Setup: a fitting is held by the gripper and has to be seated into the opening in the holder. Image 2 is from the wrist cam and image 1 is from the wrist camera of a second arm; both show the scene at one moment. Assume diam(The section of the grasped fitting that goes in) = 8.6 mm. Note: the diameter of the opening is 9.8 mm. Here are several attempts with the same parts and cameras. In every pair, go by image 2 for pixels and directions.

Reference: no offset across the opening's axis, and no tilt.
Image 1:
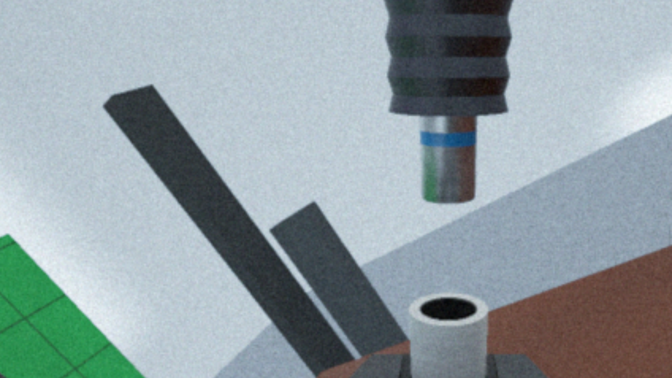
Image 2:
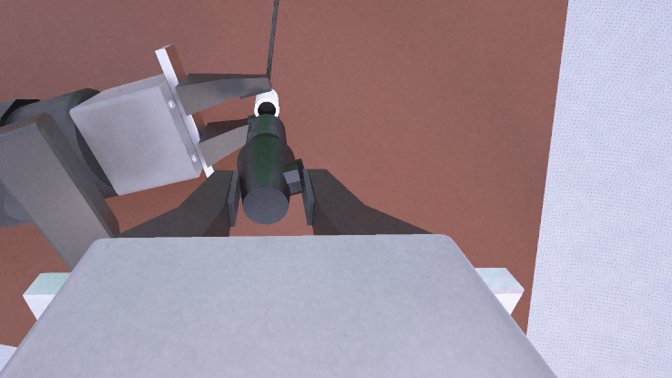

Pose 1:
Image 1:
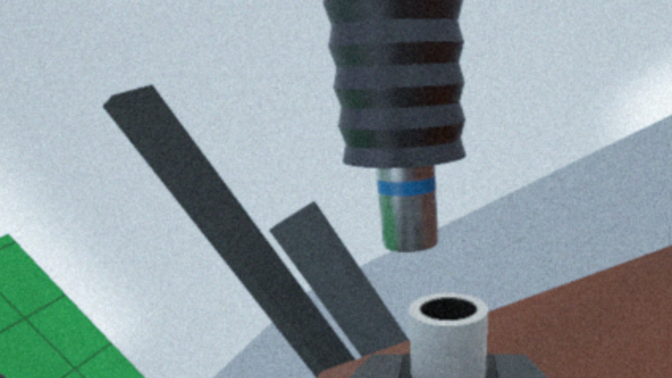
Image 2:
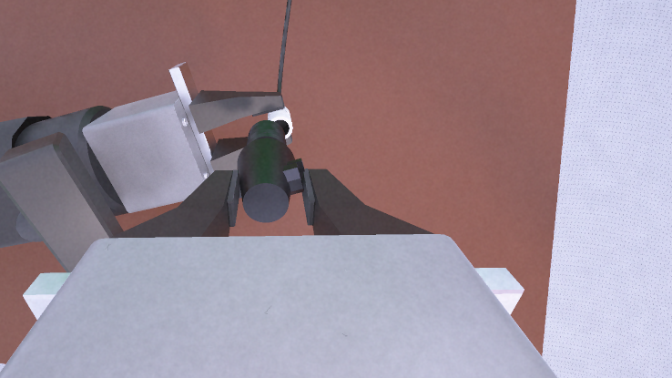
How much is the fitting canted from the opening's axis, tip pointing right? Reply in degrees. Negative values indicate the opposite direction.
0
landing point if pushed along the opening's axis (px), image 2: (266, 121)

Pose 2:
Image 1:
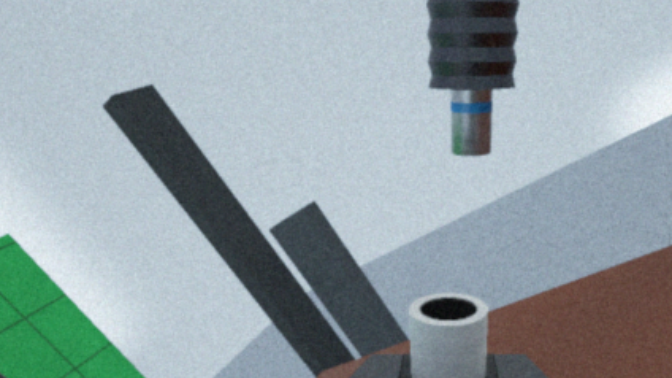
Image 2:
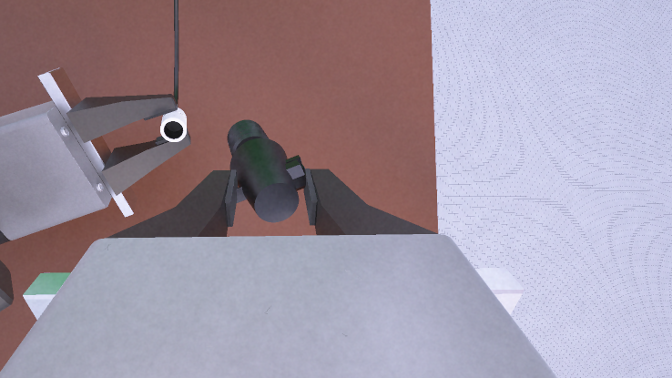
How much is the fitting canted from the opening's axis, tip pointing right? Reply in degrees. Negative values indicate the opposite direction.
1
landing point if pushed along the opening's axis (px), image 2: (236, 118)

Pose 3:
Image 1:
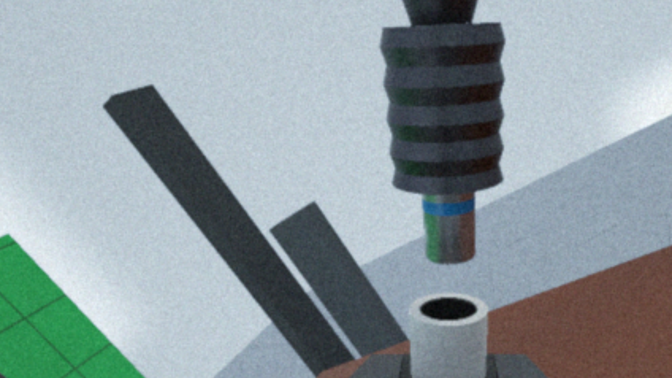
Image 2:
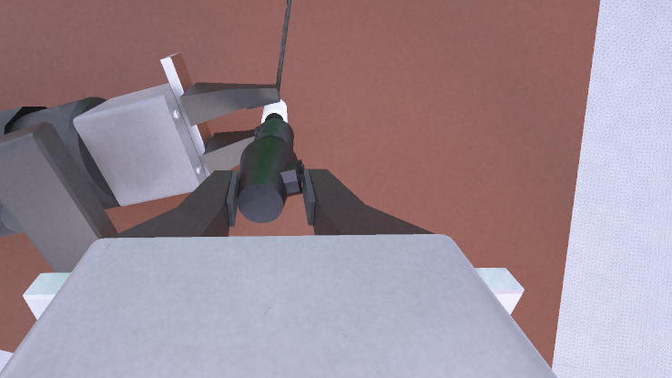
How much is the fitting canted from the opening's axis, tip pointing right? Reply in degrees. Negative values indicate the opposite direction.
3
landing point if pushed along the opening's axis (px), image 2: (277, 122)
